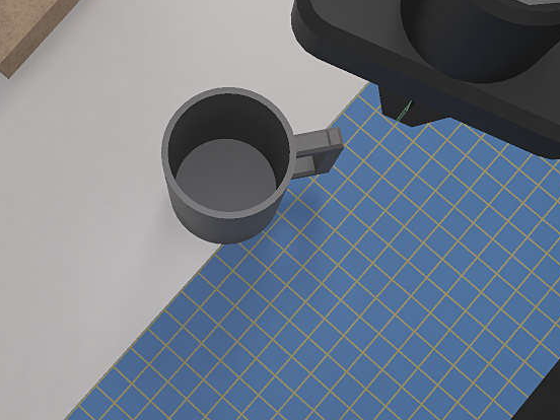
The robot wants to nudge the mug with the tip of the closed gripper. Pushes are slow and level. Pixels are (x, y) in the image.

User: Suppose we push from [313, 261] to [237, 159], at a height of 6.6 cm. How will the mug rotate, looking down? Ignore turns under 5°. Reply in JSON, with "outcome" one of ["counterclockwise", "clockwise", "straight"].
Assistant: {"outcome": "straight"}
